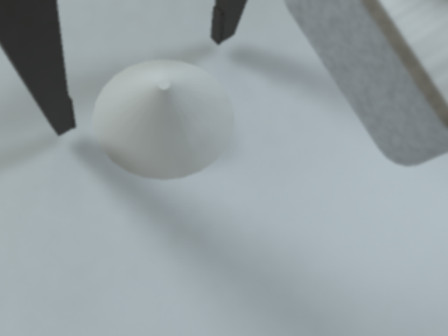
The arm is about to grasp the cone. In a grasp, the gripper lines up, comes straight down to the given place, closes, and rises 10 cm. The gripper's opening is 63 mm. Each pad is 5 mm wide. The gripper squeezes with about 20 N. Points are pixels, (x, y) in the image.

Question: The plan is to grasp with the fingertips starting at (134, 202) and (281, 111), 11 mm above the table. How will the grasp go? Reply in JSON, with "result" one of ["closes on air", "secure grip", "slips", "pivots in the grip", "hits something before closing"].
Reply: {"result": "closes on air"}
